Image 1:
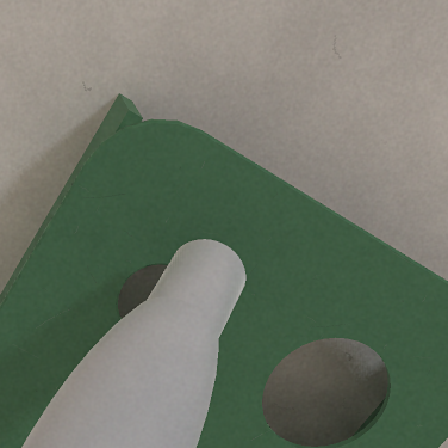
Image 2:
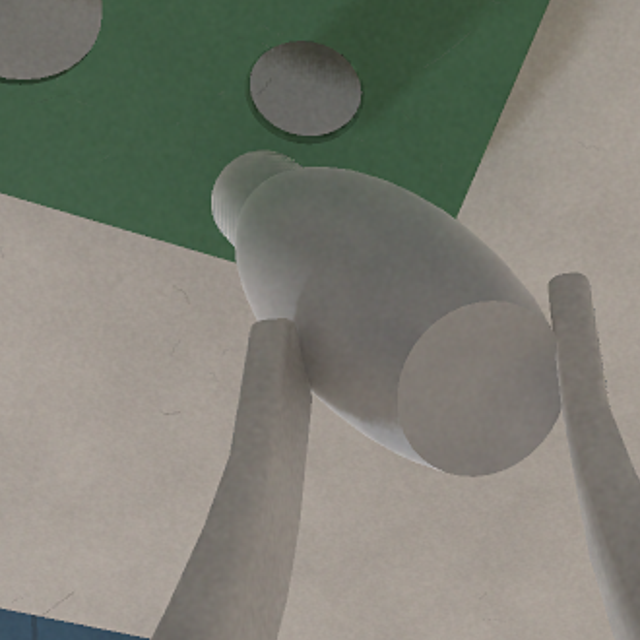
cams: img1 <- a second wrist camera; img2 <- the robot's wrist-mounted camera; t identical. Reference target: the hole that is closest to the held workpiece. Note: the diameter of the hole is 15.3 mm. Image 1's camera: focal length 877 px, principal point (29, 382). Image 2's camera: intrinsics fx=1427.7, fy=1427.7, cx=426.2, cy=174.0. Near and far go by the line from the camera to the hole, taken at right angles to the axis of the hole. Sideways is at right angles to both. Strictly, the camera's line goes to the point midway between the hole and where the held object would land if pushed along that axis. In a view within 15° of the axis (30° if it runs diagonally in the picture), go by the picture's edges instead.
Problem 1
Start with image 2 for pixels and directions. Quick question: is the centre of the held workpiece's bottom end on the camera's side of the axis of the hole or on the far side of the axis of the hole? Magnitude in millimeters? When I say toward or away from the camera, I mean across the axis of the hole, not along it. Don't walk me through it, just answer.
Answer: Far side, 12.2 mm

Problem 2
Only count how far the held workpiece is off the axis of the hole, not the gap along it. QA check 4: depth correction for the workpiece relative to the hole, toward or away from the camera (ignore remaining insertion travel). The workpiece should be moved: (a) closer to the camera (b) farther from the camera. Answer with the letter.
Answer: a

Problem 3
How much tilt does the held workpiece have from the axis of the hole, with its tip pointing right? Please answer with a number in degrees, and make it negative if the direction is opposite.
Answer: -16

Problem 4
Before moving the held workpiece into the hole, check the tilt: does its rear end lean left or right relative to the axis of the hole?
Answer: Right

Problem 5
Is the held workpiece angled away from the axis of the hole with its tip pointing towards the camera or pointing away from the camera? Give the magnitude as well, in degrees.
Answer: Away, 26 degrees

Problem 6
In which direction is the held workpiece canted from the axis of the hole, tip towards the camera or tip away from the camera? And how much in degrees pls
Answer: Away, 26 degrees
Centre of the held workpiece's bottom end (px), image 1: (209, 270)
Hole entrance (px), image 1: (157, 303)
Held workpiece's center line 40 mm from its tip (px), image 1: (128, 417)
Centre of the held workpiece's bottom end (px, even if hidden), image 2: (260, 199)
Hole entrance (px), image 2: (304, 93)
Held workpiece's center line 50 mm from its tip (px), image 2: (375, 297)
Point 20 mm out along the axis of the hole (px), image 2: (285, 172)
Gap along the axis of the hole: 9.3 mm
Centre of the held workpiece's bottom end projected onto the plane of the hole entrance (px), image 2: (270, 162)
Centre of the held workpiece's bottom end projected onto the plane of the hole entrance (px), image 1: (200, 253)

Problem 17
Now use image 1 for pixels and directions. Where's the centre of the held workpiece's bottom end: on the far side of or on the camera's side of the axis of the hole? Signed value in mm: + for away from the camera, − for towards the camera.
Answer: -5.7

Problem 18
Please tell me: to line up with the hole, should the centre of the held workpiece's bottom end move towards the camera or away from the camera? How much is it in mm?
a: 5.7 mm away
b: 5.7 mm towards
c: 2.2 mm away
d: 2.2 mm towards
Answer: a
